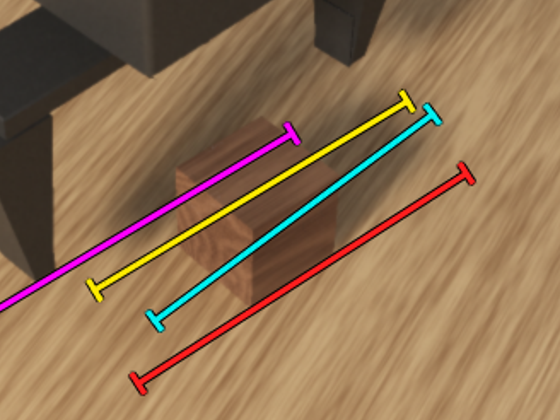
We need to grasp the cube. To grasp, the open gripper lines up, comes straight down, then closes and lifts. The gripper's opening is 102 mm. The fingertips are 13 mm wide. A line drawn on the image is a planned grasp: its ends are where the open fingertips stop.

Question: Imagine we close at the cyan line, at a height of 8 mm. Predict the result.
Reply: It's held firmly, and lifts cleanly.
